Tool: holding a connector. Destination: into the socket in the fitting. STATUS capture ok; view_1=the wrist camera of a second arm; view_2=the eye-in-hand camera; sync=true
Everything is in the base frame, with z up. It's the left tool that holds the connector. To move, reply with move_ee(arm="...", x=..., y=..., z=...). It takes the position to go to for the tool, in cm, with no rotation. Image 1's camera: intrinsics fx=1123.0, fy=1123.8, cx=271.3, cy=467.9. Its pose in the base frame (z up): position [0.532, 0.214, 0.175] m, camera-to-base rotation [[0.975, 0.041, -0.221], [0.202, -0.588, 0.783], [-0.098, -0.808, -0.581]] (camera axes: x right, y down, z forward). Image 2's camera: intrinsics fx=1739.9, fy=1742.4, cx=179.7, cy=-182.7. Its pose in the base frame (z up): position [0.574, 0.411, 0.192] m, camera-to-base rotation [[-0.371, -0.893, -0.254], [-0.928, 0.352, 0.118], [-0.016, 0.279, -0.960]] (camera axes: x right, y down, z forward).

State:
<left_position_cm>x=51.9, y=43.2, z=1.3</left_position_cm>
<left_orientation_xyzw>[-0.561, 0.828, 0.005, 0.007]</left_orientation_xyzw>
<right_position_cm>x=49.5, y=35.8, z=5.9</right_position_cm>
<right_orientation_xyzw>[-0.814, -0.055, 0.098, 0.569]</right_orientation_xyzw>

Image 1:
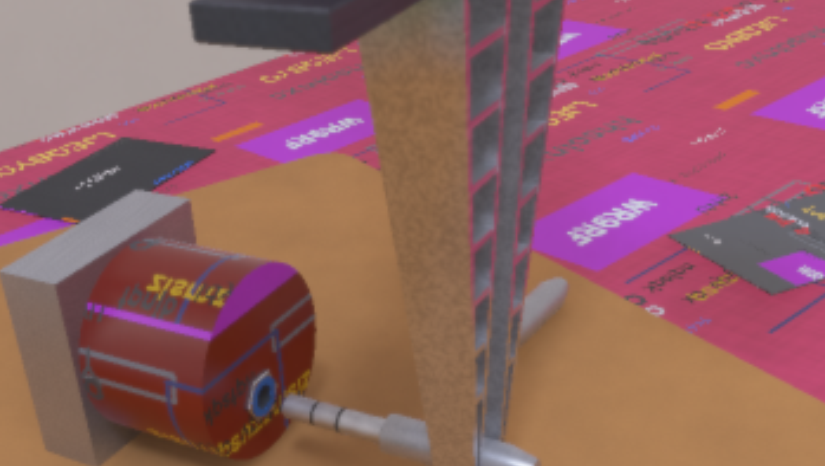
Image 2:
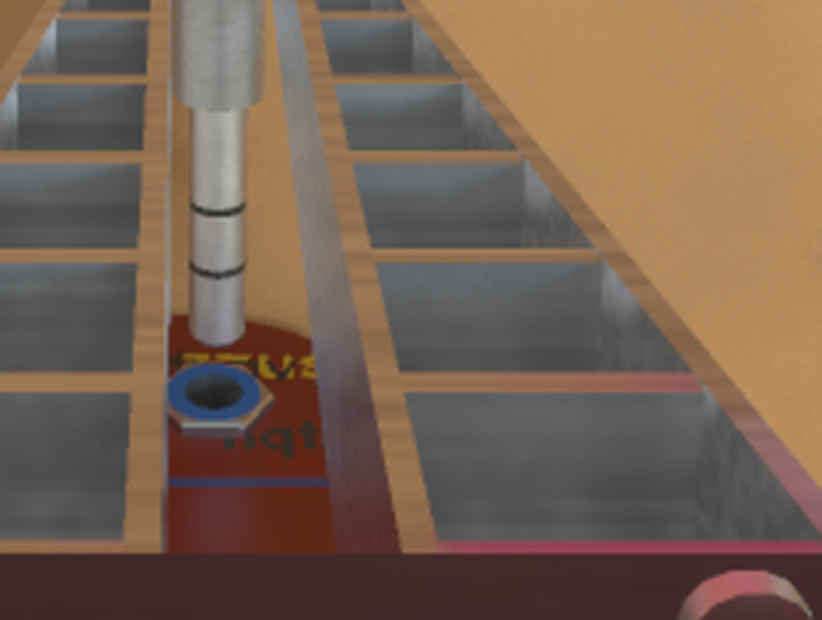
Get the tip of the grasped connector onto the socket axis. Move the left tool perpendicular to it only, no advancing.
move_ee(arm="left", x=51.9, y=43.2, z=1.4)
